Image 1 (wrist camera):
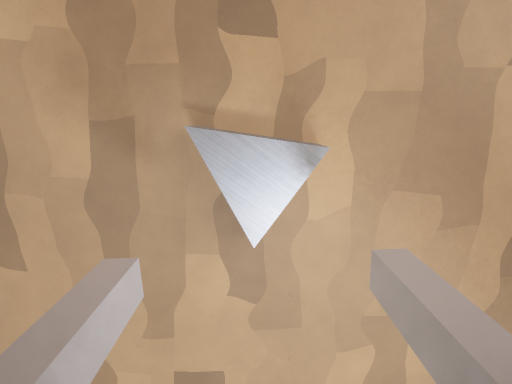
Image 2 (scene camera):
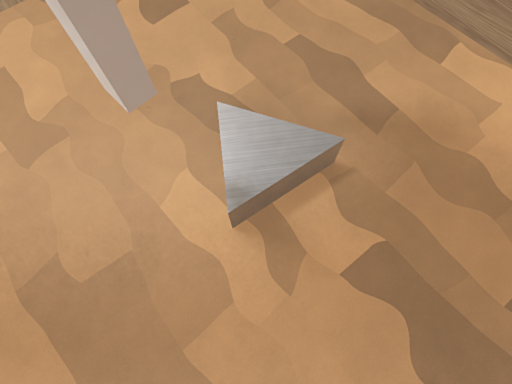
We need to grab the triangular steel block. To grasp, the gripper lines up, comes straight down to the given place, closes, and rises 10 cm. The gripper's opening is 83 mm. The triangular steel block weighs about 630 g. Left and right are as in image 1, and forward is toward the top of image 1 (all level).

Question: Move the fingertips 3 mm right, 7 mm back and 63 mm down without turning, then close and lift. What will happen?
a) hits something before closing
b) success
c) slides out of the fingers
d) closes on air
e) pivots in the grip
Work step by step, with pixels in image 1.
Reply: Open fingertips: (188, 230) and (331, 226)
Their height above the table: 33 mm
Way in: clear.
Between the pads: nothing. They close 3 mm short of it.
Answer: d
